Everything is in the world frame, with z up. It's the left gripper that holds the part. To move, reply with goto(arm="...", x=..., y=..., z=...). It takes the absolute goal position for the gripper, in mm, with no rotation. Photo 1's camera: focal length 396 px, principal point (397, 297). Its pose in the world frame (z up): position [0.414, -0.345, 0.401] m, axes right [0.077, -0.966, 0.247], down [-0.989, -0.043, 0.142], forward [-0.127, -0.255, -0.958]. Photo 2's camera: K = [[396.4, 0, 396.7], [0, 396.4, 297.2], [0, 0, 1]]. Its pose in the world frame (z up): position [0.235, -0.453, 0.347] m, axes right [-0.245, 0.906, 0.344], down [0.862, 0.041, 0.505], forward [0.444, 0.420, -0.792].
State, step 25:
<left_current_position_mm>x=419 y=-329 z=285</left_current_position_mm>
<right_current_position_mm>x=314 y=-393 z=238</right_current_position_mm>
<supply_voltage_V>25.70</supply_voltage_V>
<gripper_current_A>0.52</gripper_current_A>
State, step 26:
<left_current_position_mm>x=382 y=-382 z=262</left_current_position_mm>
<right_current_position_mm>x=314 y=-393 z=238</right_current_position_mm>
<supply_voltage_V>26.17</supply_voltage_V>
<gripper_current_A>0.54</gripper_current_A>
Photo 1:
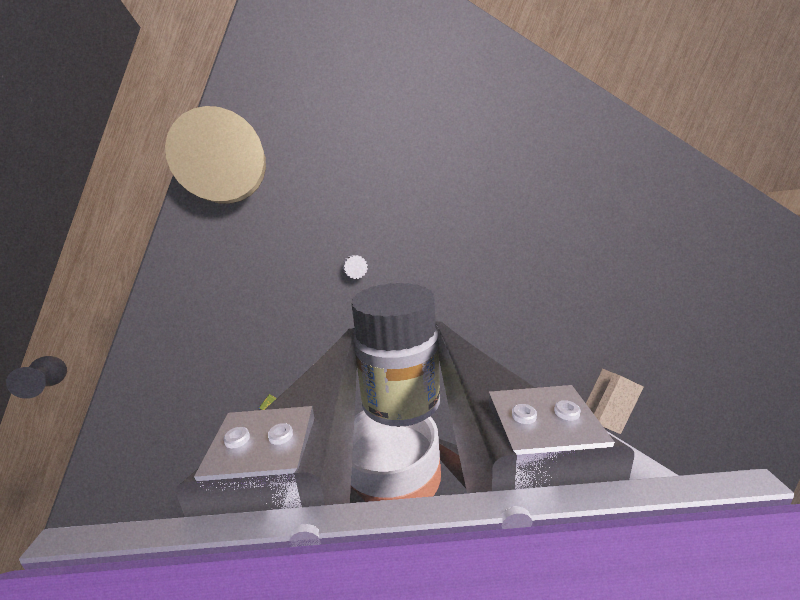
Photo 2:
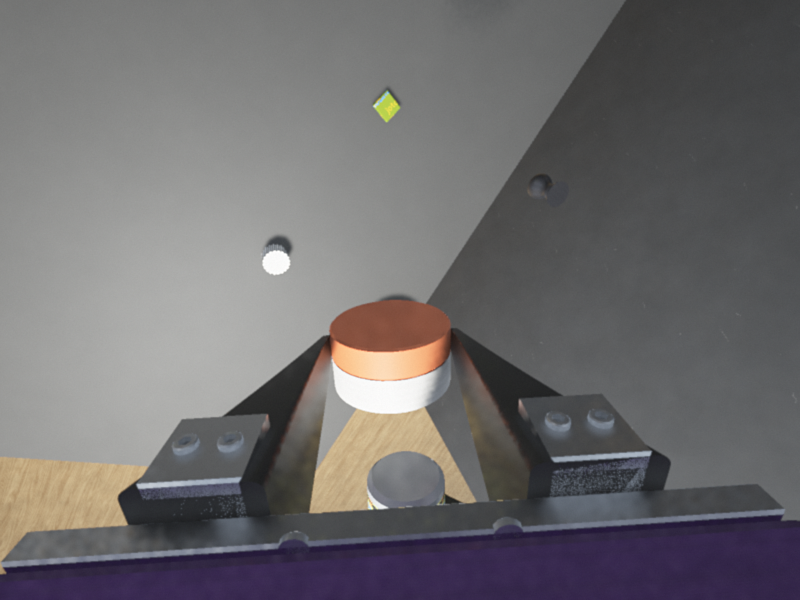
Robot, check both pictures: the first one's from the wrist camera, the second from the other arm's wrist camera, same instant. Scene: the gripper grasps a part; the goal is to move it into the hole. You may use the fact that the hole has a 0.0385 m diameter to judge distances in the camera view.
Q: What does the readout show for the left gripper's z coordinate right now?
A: 262 mm

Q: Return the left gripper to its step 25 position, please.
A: goto(arm="left", x=419, y=-329, z=285)
